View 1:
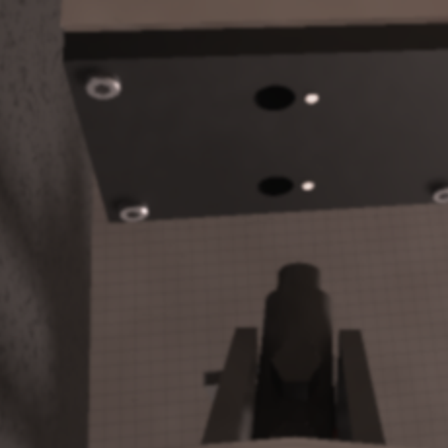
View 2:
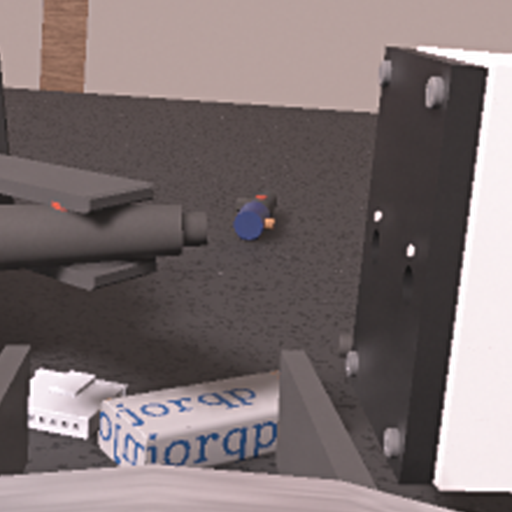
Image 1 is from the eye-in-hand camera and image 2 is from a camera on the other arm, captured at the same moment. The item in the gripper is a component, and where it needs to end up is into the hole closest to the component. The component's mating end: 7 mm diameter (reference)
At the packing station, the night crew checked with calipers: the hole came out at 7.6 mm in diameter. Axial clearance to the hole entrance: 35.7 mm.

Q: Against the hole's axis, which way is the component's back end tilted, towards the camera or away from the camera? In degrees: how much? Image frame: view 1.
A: Towards, 1°
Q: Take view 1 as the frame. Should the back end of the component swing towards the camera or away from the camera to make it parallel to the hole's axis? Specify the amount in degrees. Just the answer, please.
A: Away, 1°
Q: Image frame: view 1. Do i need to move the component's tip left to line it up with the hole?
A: Yes
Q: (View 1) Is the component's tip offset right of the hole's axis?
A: Yes
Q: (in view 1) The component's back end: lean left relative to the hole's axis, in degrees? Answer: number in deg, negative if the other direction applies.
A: 6
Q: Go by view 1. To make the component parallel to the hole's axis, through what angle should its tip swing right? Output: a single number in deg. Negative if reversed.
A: -6
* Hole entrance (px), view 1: [274, 98]
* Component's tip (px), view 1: [299, 272]
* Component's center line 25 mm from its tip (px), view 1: [294, 423]
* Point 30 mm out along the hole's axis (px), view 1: [287, 242]
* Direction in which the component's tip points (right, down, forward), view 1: [-0.04, -0.83, 0.55]
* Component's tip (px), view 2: [206, 228]
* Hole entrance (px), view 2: [375, 246]
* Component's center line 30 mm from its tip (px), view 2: [58, 235]
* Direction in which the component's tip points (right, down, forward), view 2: [0.99, -0.04, 0.11]
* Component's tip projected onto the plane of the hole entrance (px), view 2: [376, 239]
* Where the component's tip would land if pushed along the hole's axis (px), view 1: [283, 97]
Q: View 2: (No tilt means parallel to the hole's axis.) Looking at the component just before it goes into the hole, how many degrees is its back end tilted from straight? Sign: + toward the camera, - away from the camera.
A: -2°
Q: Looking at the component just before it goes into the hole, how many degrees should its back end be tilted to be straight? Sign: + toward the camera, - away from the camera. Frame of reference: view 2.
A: +2°
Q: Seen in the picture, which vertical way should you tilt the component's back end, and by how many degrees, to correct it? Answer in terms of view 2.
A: Up, 6°
